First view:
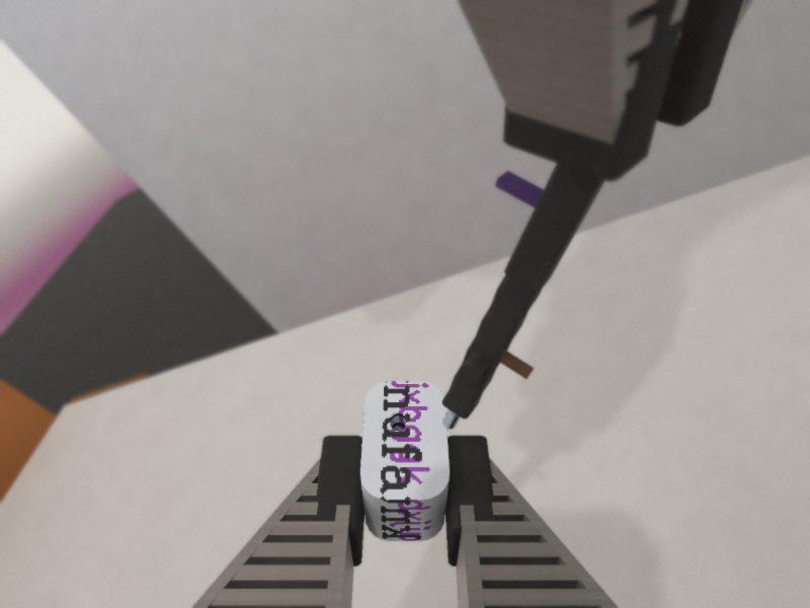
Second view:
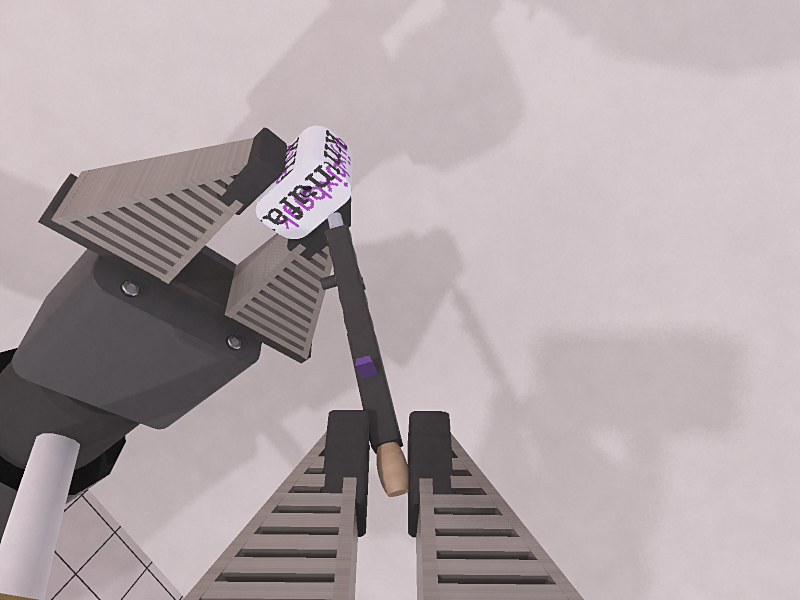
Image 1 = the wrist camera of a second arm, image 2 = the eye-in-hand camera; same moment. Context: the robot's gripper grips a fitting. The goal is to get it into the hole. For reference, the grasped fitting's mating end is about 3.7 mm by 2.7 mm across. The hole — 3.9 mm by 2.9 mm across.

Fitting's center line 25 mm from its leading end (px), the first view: (498, 329)
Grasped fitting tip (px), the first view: (450, 421)
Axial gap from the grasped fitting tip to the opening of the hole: 0.001 m
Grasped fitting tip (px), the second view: (334, 216)
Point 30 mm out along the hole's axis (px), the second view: (296, 274)
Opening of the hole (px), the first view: (398, 421)
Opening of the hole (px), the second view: (306, 192)
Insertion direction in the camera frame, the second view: [-0.04, -0.73, 0.69]
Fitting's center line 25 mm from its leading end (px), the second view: (352, 293)
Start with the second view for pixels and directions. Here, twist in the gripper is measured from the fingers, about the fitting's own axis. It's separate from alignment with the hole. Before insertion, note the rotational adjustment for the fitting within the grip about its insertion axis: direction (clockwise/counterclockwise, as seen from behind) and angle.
Clockwise, 10°
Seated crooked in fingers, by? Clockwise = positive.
-10°
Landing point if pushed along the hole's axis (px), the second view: (334, 215)
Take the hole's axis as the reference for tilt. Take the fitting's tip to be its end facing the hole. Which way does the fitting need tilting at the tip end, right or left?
Right
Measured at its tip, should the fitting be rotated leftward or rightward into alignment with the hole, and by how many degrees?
Rightward, 13°
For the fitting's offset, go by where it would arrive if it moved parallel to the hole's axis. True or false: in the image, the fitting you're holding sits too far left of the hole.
False
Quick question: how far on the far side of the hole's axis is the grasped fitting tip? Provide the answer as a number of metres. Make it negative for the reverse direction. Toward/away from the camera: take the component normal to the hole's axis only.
0.006
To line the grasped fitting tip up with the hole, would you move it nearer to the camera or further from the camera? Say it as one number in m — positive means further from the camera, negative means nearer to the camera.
-0.006
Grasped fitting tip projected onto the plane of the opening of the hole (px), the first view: (449, 423)
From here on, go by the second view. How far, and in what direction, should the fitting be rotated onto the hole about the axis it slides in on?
33 degrees counterclockwise
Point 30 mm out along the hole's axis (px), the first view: (396, 306)
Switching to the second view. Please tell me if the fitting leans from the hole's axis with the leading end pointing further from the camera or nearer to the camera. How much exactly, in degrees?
8 deg nearer
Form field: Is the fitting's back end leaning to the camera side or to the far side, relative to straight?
The back end leans 8° to the far side.
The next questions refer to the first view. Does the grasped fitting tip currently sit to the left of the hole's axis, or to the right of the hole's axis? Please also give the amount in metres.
0.010 m right
